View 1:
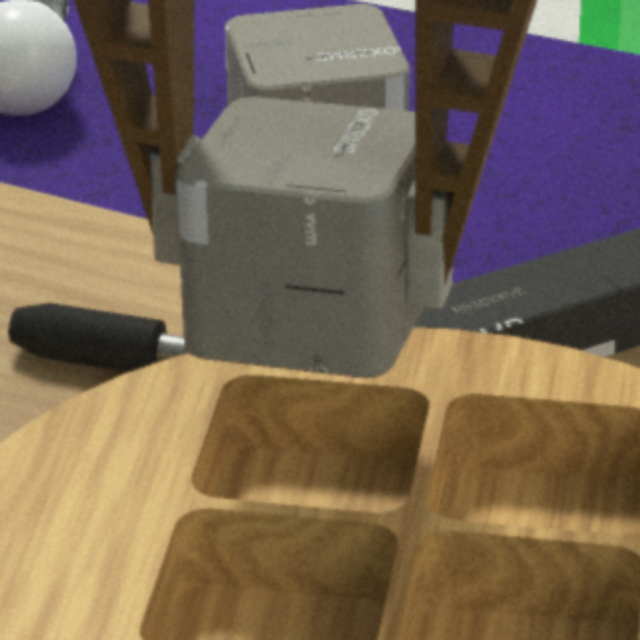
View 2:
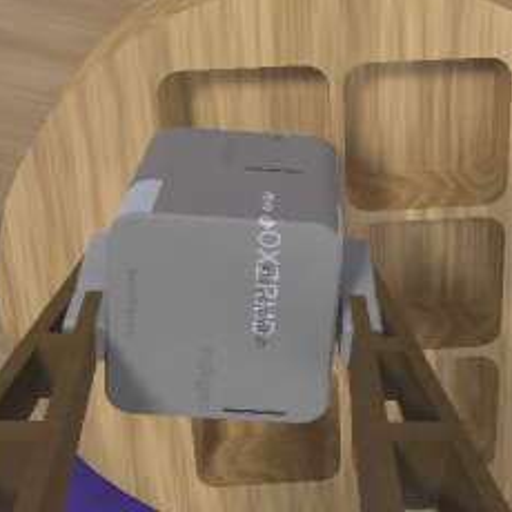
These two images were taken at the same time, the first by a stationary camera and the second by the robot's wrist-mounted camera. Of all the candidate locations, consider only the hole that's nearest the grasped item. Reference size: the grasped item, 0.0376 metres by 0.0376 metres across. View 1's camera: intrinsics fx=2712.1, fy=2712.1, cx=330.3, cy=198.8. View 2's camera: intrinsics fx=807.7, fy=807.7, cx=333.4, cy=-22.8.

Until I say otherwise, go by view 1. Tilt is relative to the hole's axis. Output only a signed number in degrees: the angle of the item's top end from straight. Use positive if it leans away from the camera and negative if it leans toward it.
5
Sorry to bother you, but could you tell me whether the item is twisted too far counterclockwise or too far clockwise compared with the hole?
Clockwise
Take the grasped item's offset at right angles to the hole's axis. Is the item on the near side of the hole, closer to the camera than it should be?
Yes
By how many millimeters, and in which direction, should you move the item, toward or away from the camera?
0.9 mm away from the camera
